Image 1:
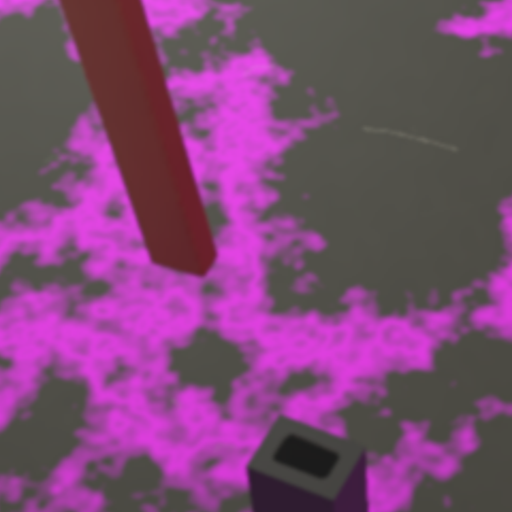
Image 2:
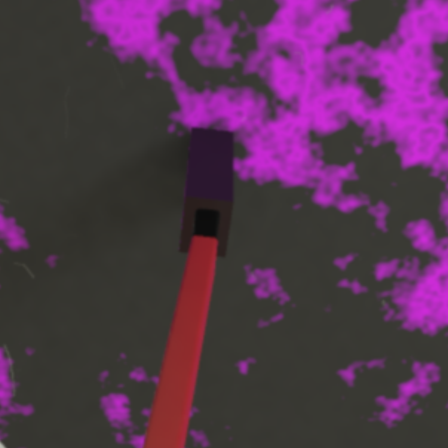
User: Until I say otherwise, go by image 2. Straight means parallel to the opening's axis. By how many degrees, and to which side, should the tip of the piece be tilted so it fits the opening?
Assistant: 3.9° to the left
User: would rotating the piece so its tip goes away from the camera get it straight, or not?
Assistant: no
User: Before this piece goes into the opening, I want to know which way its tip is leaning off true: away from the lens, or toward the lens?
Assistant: Away from the lens
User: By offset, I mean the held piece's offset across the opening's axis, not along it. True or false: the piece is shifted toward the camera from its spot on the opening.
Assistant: True
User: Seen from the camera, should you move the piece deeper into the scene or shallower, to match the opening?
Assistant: Deeper
